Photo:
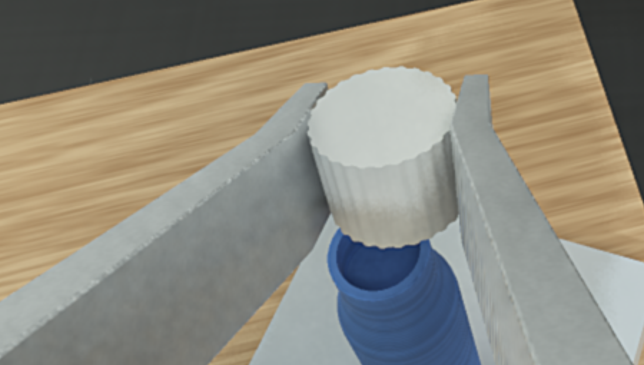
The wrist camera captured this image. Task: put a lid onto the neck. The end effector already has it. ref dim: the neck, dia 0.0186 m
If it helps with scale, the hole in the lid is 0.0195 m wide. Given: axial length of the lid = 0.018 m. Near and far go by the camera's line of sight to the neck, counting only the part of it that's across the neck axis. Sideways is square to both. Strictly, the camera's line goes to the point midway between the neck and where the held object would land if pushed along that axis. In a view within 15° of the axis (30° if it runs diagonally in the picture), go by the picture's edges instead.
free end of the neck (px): (378, 251)
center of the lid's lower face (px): (401, 193)
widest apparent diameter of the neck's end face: 106 px
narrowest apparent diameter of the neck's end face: 91 px
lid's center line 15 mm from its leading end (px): (385, 128)
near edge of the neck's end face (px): (394, 295)
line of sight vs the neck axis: 27.0°
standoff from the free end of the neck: 0.0183 m
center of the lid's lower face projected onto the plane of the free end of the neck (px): (416, 240)
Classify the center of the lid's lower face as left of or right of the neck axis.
right
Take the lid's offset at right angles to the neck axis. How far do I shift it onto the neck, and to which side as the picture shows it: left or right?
7.0 mm to the left
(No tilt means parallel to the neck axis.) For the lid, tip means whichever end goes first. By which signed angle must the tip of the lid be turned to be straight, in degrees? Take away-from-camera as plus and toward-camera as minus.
+15.1°
